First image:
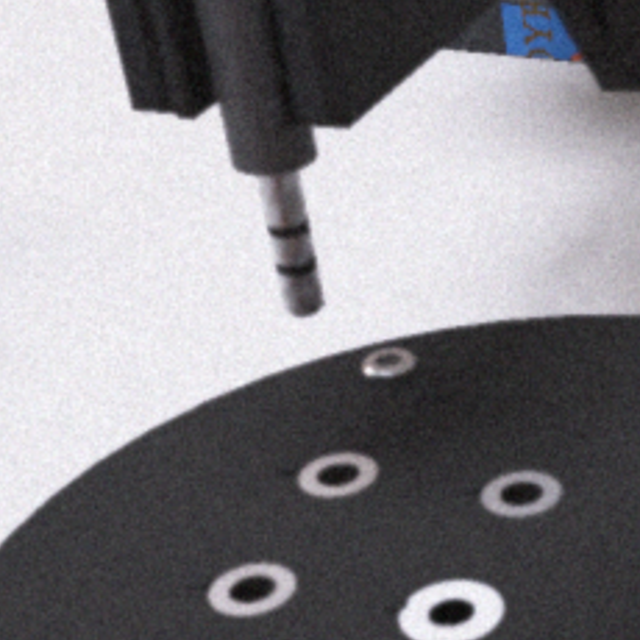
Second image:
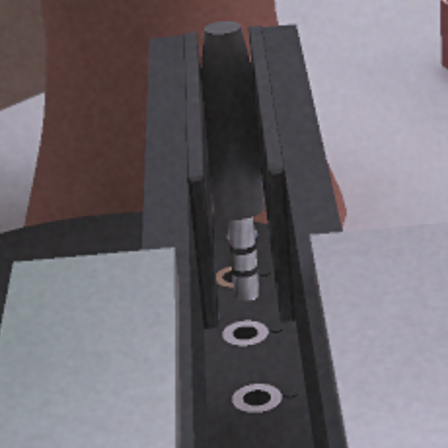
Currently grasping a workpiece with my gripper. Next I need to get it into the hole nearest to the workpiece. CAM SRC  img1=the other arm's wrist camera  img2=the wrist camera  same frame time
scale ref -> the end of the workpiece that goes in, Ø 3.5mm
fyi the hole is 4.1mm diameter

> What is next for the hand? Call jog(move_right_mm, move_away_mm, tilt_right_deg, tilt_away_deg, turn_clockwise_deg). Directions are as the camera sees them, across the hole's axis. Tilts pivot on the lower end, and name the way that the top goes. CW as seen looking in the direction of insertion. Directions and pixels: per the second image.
jog(0.1, 0.0, 0, 0, 0)
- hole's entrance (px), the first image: (338, 475)
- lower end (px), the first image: (305, 311)
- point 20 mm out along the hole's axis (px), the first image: (298, 279)
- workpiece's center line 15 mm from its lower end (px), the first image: (272, 147)
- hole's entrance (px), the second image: (256, 398)
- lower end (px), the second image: (247, 297)
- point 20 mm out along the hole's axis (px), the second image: (245, 278)
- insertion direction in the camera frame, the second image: [0.10, 0.87, 0.48]
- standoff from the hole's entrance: 17 mm
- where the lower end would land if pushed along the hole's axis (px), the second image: (256, 398)
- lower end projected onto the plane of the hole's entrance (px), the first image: (339, 474)
